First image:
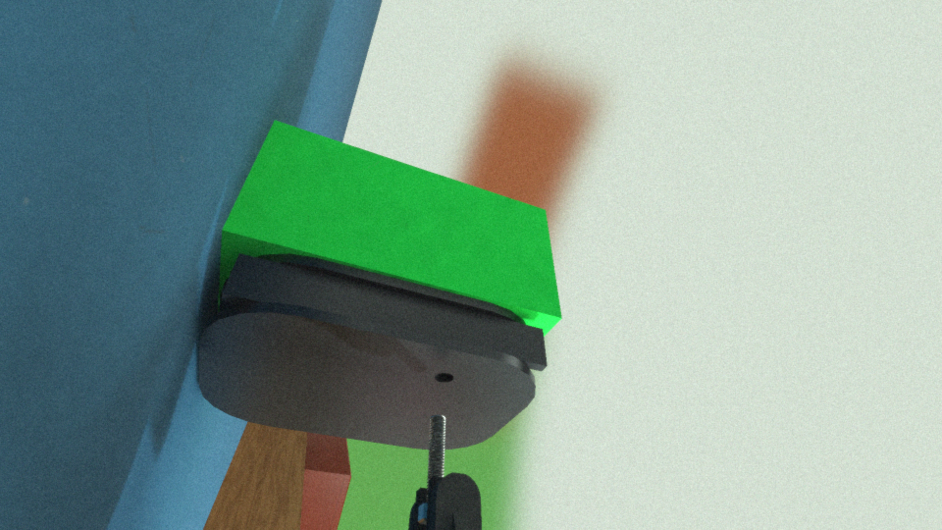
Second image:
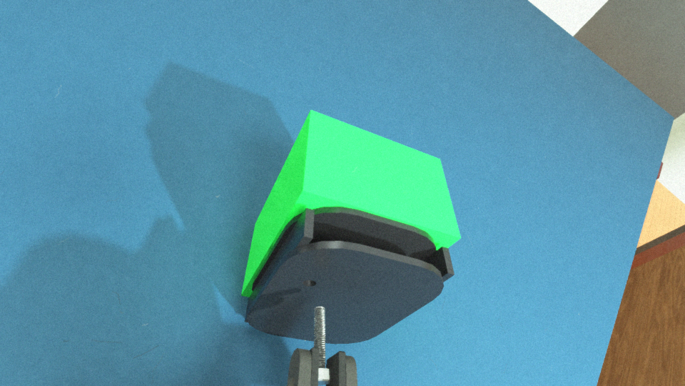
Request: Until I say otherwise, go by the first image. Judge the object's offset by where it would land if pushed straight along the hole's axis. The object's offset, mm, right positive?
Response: -1 mm
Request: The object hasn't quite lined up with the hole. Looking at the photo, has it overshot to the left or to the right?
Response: It has overshot to the left.
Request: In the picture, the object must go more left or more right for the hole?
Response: More right
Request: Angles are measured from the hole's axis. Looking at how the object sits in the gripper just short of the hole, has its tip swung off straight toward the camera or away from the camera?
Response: Its tip has swung 2.5° toward the camera.
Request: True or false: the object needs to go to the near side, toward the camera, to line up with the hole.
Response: True
